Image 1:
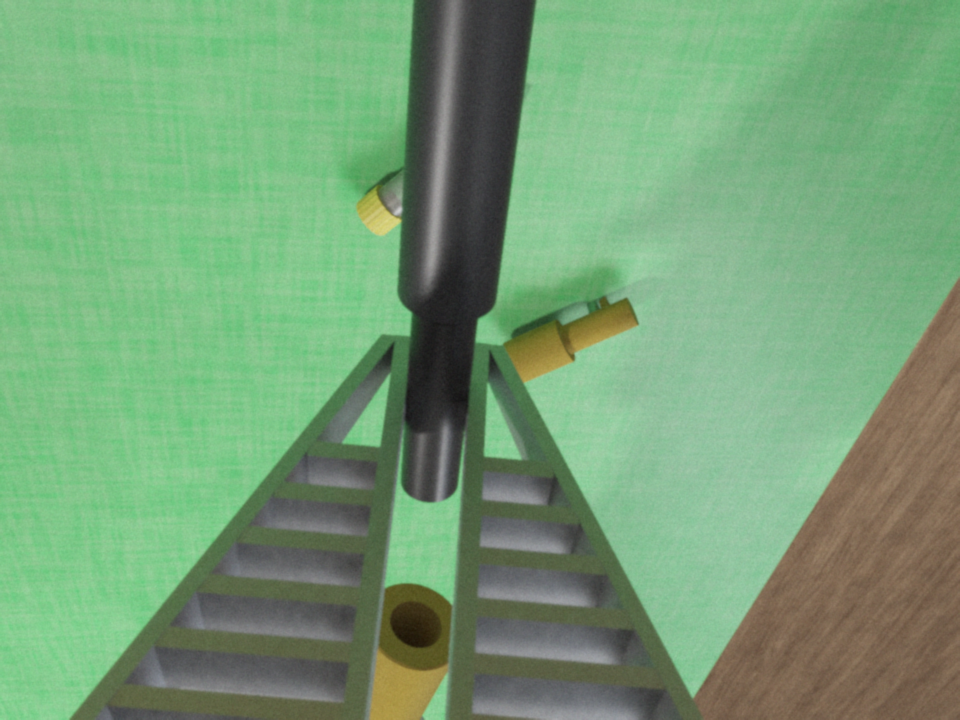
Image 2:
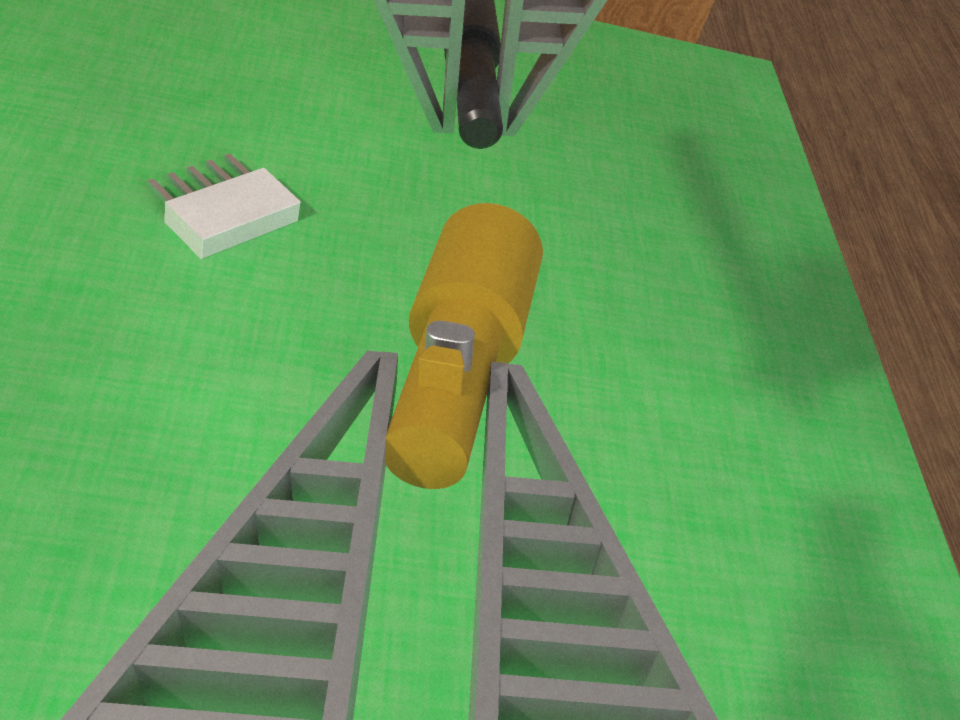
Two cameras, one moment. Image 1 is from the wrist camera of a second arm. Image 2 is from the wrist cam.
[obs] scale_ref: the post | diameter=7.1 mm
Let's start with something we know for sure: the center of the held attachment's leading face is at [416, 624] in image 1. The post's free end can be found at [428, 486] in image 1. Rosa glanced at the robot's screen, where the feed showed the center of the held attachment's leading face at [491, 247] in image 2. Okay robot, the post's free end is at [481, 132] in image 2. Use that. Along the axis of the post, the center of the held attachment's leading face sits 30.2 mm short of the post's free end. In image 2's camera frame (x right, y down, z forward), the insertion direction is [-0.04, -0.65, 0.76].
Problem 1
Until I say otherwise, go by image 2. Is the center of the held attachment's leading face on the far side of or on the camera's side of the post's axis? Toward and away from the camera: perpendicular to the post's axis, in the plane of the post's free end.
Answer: Far side
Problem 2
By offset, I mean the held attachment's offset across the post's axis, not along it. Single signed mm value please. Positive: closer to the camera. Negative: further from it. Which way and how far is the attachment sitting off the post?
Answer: -1
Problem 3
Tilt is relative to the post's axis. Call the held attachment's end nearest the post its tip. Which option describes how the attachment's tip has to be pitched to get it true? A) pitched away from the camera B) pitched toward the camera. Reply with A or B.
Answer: B
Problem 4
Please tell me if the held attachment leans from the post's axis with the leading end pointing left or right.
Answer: Right
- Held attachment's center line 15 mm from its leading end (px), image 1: [387, 679]
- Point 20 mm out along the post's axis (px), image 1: [419, 587]
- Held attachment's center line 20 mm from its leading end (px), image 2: [463, 336]
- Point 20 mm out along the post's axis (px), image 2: [488, 199]
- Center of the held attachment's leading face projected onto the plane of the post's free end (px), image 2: [480, 139]
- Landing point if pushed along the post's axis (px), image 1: [429, 478]
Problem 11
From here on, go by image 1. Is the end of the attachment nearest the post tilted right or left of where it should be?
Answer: right
